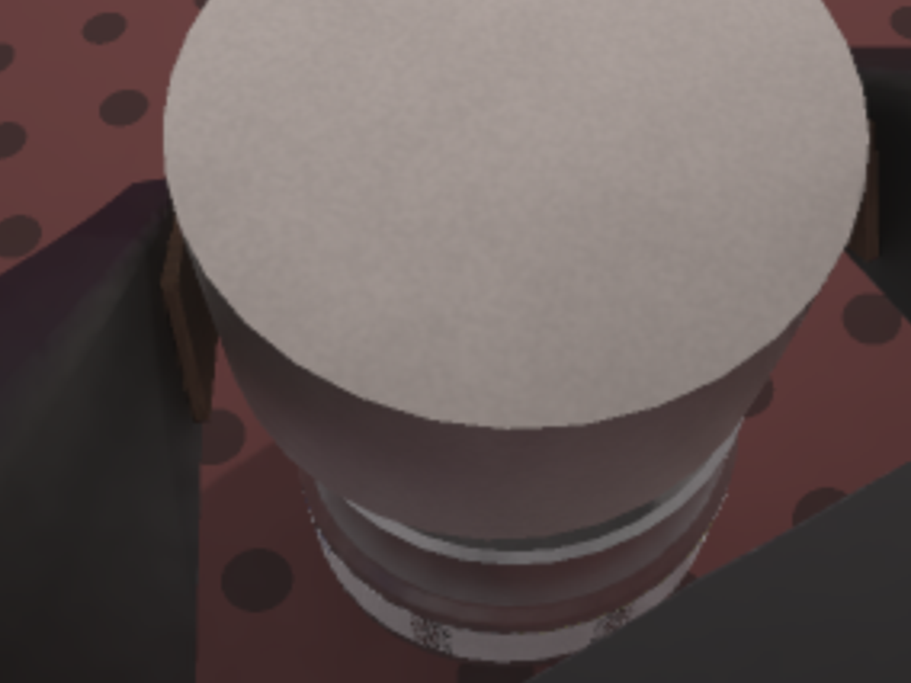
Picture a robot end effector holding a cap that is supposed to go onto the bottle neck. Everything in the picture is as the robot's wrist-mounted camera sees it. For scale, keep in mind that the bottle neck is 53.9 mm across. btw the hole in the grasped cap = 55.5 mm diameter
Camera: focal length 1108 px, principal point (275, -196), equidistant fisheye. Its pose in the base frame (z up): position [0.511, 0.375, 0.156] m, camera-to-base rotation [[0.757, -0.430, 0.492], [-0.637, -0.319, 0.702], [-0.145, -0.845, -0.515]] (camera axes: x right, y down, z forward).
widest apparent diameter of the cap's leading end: 564 px
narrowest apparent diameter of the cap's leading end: 483 px
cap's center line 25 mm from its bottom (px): (517, 124)
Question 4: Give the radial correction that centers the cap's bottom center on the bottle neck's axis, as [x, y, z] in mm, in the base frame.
[2.4, -0.8, 0.0]
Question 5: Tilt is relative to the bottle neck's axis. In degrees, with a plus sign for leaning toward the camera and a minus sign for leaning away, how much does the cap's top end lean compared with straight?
+5°
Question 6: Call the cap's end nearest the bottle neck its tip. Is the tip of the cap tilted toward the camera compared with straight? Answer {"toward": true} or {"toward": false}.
{"toward": false}
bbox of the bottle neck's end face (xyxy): [297, 173, 745, 551]
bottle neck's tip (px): (522, 344)
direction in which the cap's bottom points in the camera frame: [0.11, 0.80, 0.59]
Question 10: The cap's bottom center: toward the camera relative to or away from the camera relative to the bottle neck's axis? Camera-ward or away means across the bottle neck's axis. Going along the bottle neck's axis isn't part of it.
toward
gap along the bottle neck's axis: 18.1 mm
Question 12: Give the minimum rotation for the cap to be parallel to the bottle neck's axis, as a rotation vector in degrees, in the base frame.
[-5, 2, 0]
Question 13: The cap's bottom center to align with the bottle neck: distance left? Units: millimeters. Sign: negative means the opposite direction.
-2.2
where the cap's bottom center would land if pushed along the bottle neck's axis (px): (502, 353)
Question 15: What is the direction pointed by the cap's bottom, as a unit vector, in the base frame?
[0.03, 0.09, -1.00]
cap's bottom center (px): (503, 267)
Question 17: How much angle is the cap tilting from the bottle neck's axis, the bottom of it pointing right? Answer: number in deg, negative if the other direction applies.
-3
